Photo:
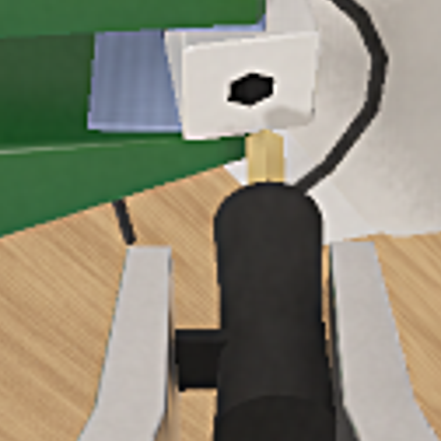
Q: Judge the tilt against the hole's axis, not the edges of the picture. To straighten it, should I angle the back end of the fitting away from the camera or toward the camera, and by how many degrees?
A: Away from the camera, 15 degrees
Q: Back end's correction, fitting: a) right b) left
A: a
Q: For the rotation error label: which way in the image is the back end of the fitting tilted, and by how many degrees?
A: Left, 7°
